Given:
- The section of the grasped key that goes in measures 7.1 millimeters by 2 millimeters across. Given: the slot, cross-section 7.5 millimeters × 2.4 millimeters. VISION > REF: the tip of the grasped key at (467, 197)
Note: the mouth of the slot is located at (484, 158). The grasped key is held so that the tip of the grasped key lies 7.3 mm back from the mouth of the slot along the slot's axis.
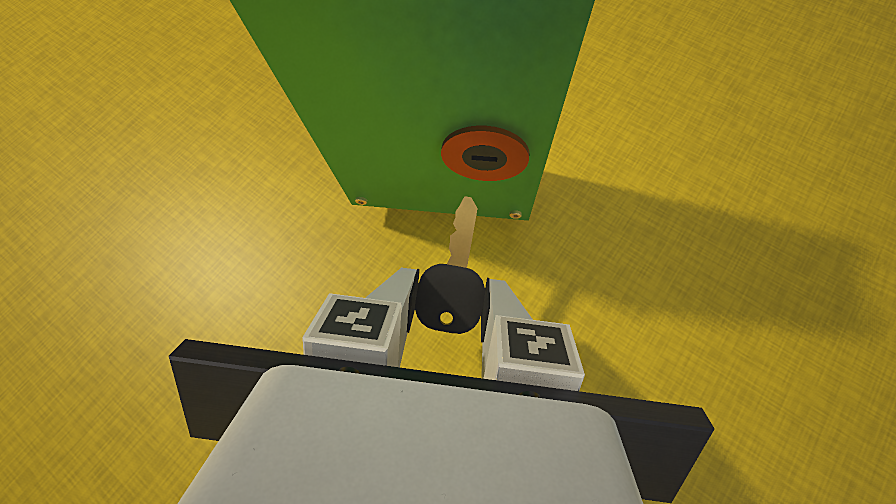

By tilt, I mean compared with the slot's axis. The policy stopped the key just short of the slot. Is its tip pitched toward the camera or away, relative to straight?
Its tip is pitched toward the camera.

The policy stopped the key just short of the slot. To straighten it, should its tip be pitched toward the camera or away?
Its tip should be pitched away from the camera.

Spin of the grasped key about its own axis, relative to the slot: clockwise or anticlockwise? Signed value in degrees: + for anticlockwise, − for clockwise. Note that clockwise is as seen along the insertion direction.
-5

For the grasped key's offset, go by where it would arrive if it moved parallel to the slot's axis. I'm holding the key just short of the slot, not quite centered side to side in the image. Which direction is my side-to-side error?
Leftward.

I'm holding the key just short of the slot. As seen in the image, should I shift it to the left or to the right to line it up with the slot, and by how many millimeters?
To the right, 3.6 mm

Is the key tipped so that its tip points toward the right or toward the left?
Its tip points toward the right.

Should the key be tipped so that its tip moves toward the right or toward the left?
Its tip should move toward the left.

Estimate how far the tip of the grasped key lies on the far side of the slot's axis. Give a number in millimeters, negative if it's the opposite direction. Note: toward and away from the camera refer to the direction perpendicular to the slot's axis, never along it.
+11.0

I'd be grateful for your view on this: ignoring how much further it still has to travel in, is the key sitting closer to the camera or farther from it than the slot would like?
farther
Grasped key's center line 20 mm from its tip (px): (456, 260)
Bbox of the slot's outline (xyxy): [471, 155, 497, 161]
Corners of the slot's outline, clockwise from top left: (471, 155), (497, 157), (497, 161), (471, 159)
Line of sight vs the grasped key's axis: 83°
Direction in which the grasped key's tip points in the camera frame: [0.17, -0.98, -0.01]
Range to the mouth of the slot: 12.4 cm
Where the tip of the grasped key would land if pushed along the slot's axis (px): (470, 176)
